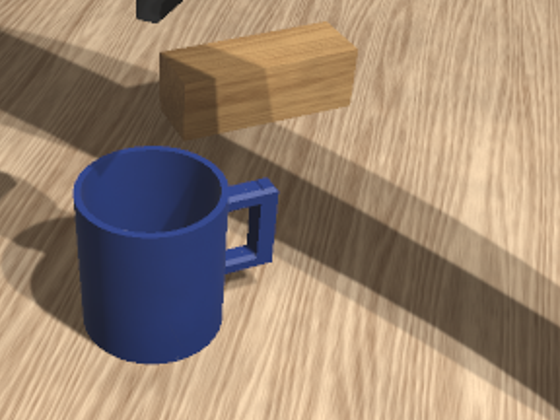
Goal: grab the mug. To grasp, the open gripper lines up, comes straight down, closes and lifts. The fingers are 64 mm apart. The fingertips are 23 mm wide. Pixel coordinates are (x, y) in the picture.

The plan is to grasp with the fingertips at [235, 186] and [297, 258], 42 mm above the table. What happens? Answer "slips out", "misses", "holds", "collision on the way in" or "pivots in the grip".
holds
